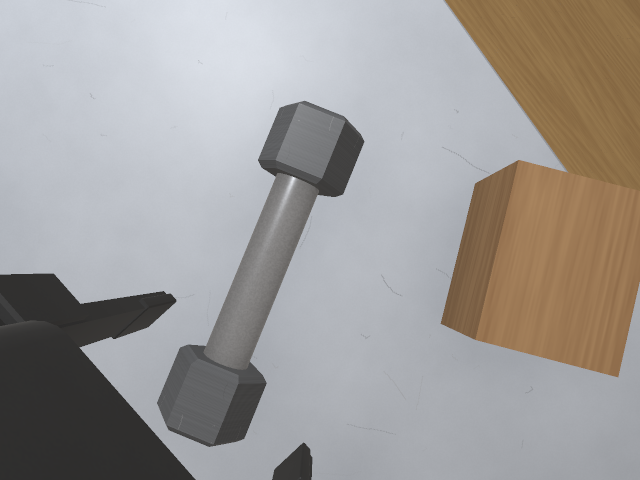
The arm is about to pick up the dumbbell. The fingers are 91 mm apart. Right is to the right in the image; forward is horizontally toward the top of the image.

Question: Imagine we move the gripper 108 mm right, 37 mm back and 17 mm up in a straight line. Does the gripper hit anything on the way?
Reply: No
